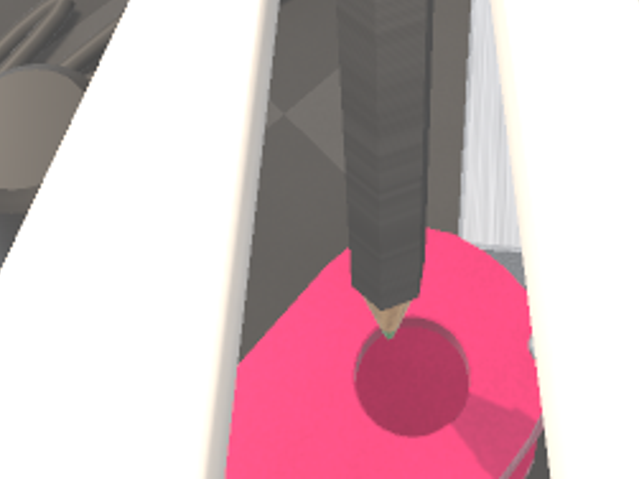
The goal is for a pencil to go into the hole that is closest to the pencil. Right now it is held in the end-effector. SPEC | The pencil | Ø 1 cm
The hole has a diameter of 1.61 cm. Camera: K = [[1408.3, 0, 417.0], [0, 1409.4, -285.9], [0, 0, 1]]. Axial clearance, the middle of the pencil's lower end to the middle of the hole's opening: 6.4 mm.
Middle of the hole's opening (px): (412, 374)
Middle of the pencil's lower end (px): (389, 335)
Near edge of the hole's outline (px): (411, 435)
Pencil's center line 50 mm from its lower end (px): (387, 160)
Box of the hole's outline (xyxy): [355, 316, 470, 435]
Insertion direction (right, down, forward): [-0.02, 0.70, 0.71]
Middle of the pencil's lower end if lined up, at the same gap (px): (413, 356)
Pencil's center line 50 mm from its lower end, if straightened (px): (389, 162)
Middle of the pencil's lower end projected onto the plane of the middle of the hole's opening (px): (389, 353)
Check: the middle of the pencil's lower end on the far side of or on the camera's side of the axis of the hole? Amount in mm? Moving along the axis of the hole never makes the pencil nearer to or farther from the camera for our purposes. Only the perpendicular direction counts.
Far side, 3 mm
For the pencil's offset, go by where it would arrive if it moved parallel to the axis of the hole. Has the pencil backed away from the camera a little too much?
Yes
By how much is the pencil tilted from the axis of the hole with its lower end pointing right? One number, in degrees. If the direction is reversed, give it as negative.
0.3
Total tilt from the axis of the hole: 0.4°
